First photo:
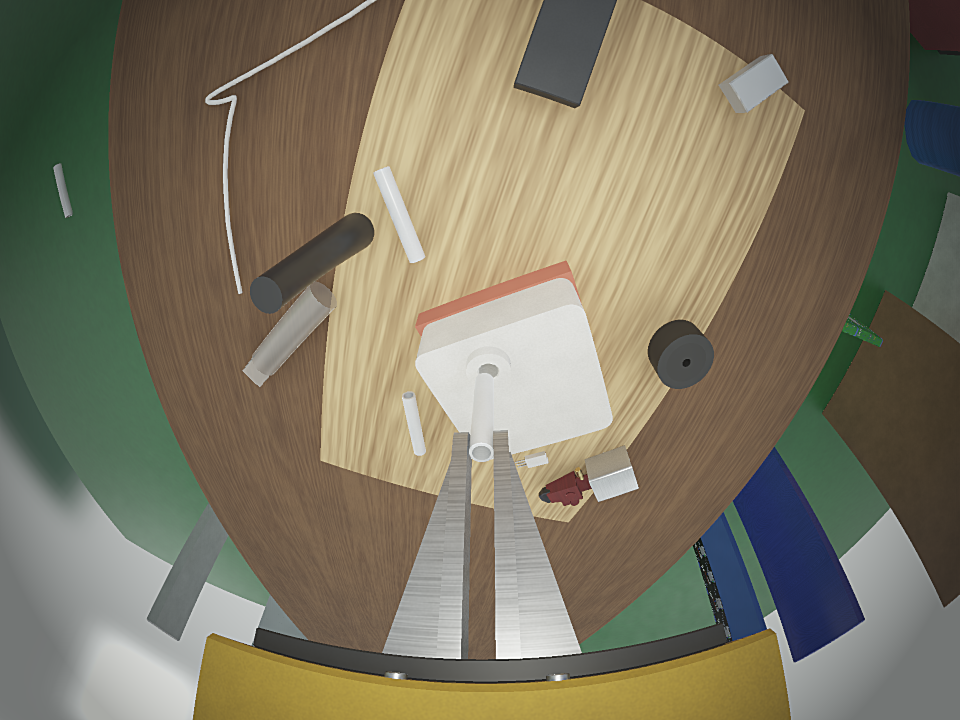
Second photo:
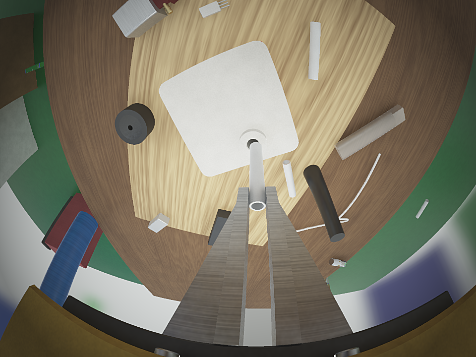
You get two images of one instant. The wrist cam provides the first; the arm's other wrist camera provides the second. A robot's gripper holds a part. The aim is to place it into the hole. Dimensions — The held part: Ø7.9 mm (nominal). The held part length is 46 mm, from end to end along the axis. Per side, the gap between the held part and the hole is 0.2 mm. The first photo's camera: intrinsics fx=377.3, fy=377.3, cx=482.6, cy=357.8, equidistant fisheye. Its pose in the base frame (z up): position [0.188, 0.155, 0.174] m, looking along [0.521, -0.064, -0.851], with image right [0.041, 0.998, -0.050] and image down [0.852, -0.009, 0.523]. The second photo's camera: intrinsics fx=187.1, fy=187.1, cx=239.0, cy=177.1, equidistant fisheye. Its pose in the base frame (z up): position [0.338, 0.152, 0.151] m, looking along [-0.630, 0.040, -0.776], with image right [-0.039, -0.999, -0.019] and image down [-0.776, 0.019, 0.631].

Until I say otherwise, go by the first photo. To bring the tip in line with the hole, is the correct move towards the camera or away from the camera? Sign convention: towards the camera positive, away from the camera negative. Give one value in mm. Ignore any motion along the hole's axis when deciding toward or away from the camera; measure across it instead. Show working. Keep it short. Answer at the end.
The first photo: tip at (484, 381), hole at (488, 372)
The second photo: tip at (255, 147), hole at (253, 144)
Let g be the gap along the axis, d the offset away from the first photo's camera, and s the offset to the right in the first photo
s ≈ -1.7 mm
In the first photo it looks 3.9 mm out along the axis: 0.63 g + 0.77 d + 0.01 s = 3.9
In the second photo it looks 1.5 mm out along the axis: 0.39 g - 0.92 d - 0.04 s = 1.5
Solving: g = 5.3 mm, d = 0.7 mm
Final answer: +0.7

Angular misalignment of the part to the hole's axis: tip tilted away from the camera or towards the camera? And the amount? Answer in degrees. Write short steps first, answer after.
Tip at (484, 381)
30 mm back along its center line: (482, 422)
If it were straight, that would be at (484, 436)
The difference has a component of 11.7 px towards the camera
At about 1.89 px/mm, that's 11.7 / 1.89 = 6.2 mm
Its tail end leans asin(6.2 / 30) = 12° that way, so its tip points away from the camera
Final answer: away, 12 degrees

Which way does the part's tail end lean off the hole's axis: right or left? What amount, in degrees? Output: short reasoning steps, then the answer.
Tip at (484, 381)
30 mm back along its center line: (482, 422)
If it were straight, that would be at (484, 436)
The difference has a component of 1.2 px left
At about 2.84 px/mm, that's 1.2 / 2.84 = 0.4 mm
Its tail end leans asin(0.4 / 30) = 1° that way, so its tip points right
Final answer: left, 1 degree

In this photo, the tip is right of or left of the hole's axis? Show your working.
Tip at (484, 381), hole at (488, 372)
Gap along the axis ≈ 5.2 mm
Pushed straight in, it lands at (484, 373)
Its miss has a component of 4.1 px left
Scale that way ≈ 2.35 px/mm
Offset = 4.1 / 2.35 = 1.7 mm
Final answer: left
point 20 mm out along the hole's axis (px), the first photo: (488, 404)
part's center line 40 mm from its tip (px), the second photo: (257, 195)
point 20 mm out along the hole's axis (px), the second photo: (253, 158)
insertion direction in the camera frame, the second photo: [0.06, -0.55, 0.83]
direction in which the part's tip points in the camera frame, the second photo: [0.05, -0.71, 0.70]
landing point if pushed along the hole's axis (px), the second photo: (255, 143)
